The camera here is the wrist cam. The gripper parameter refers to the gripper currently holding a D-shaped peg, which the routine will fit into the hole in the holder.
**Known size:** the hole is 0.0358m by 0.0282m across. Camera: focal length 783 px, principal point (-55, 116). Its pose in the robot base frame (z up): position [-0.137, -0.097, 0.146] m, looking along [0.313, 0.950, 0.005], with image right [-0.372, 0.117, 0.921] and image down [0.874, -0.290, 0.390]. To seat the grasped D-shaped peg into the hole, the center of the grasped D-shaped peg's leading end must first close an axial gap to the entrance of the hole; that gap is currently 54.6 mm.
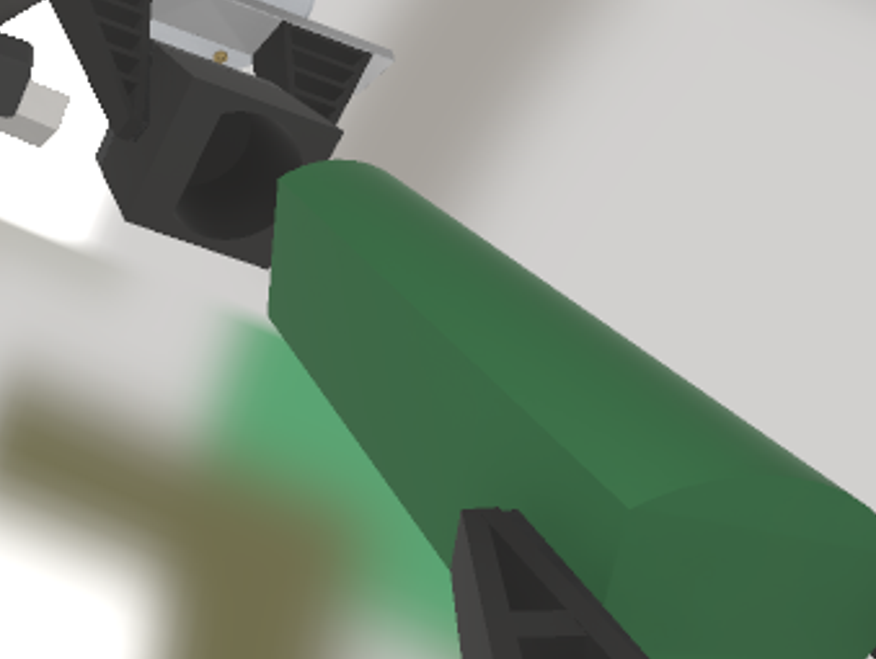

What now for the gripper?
Twist the D-shaped peg 23° clockwise, as seen from its rear end. Move the D-shaped peg 1.8 mm right and 8.1 mm down in the image. Then slide it straight in.

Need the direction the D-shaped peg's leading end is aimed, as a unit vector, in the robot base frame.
[0.03, 0.99, -0.12]

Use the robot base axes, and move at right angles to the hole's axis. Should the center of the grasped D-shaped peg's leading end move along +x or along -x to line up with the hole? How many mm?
6.9 mm +x
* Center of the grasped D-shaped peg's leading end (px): (325, 246)
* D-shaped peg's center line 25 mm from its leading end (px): (399, 319)
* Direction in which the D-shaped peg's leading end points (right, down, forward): [0.00, -0.31, 0.95]
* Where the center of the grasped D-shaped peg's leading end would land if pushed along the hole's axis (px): (229, 147)
